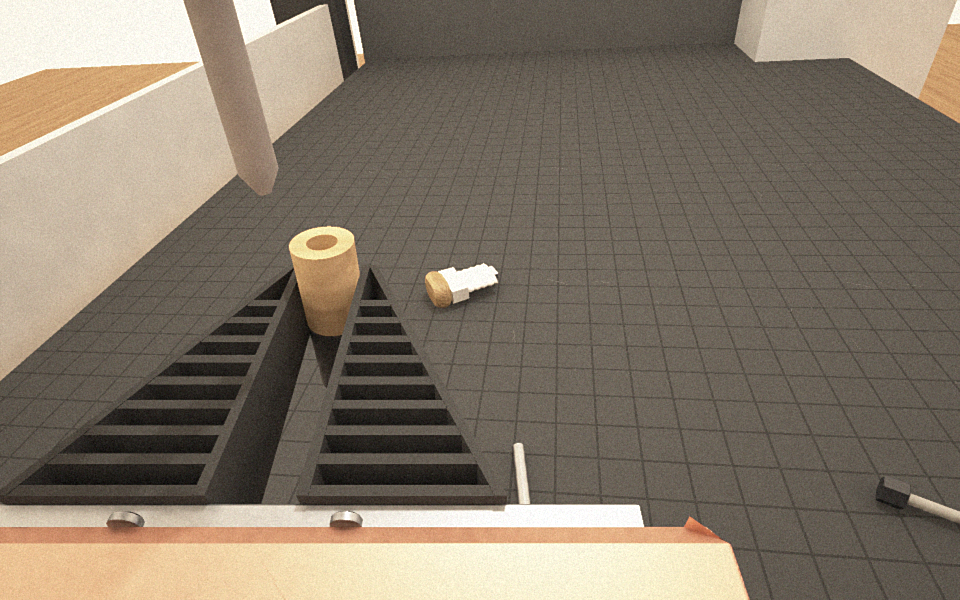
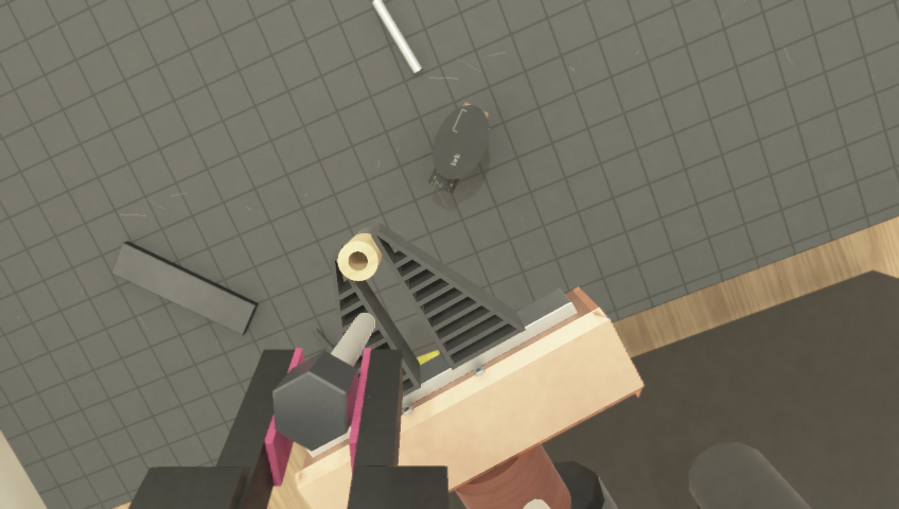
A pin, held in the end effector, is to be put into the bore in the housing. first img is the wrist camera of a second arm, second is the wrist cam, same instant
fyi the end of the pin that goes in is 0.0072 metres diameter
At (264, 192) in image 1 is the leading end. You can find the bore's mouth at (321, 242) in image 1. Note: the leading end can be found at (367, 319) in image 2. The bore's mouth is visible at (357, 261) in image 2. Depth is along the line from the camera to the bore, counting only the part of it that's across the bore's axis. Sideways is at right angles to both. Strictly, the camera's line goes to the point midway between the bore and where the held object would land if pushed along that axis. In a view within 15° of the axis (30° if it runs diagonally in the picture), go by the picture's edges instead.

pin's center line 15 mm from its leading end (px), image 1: (241, 112)
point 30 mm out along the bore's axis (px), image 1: (296, 115)
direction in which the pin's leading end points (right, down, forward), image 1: [0.05, 0.82, 0.57]
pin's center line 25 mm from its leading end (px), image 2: (353, 342)
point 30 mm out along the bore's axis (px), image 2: (345, 278)
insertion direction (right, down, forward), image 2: [-0.02, -0.16, 0.99]
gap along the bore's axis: 21.1 mm
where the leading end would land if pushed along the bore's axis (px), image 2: (373, 303)
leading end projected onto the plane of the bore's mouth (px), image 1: (288, 283)
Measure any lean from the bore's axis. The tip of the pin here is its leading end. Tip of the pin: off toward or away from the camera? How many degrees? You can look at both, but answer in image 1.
Toward, 3°
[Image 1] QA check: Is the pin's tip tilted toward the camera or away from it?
The tip is tilted 3° toward the camera.
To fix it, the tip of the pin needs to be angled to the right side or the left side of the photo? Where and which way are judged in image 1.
It needs to be angled to the left side.
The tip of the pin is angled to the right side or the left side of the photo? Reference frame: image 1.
It is angled to the right side.
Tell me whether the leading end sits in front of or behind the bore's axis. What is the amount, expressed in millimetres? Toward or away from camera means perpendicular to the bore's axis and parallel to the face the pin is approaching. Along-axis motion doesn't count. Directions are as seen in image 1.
14.8 mm in front
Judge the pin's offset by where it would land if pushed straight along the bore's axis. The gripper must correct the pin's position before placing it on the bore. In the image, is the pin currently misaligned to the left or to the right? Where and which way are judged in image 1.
To the left
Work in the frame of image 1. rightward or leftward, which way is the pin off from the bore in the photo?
leftward
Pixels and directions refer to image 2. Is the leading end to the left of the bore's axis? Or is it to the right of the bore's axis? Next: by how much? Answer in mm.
5.7 mm right
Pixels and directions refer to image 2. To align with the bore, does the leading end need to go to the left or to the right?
left
